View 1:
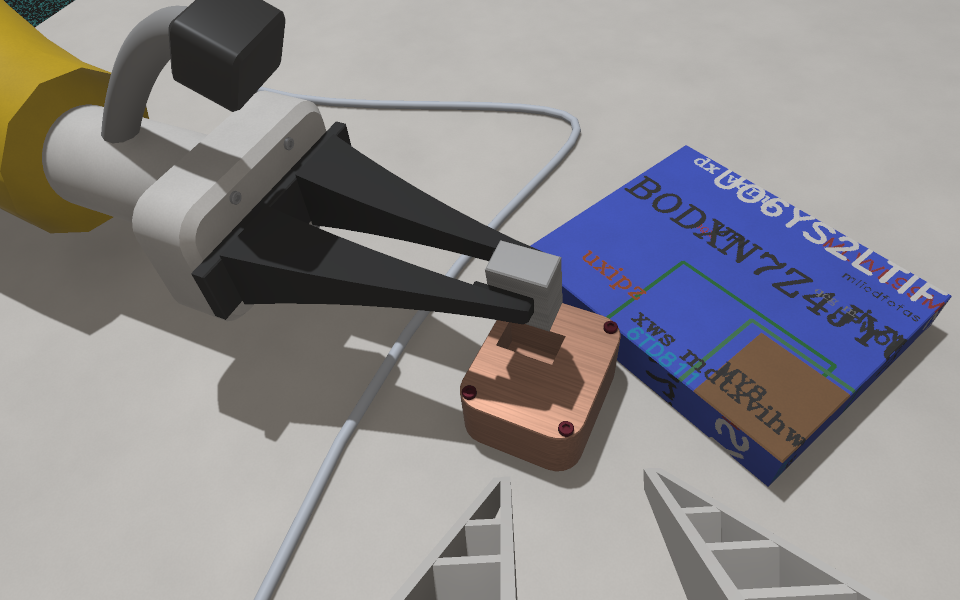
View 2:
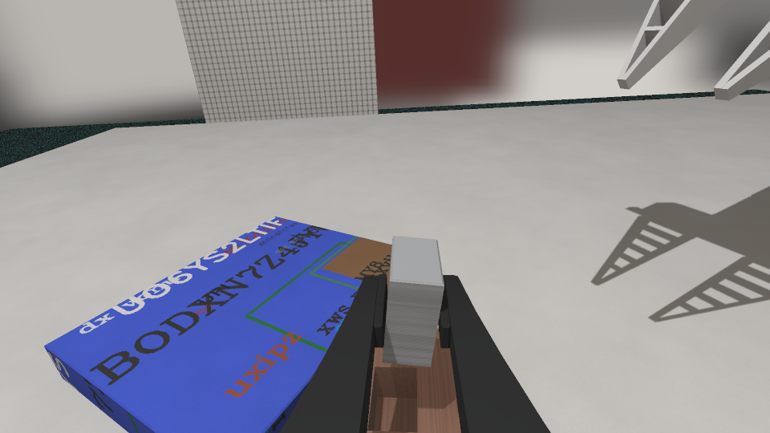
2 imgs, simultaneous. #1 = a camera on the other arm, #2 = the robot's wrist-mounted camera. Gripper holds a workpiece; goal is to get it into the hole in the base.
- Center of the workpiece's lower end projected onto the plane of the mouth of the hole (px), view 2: [407, 395]
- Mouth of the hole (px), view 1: [530, 340]
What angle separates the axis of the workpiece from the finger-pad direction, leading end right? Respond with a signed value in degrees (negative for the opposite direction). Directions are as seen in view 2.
-7
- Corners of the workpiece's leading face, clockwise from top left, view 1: [507, 288], [560, 304], [548, 330], [494, 313]
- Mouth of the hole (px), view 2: [394, 396]
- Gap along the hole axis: 26.0 mm
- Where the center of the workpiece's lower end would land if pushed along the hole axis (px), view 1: [528, 349]
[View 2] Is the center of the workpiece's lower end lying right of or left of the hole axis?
Right
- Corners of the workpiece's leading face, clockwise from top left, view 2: [387, 311], [424, 314], [428, 366], [384, 362]
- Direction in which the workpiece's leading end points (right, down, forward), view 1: [0.11, 0.56, 0.82]
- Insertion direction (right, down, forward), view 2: [0.05, 0.90, 0.42]
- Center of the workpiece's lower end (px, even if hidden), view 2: [406, 336]
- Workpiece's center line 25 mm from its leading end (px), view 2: [414, 268]
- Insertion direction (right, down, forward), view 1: [0.06, 0.64, 0.76]
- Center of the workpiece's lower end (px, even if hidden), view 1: [527, 308]
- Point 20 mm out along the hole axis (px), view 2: [392, 352]
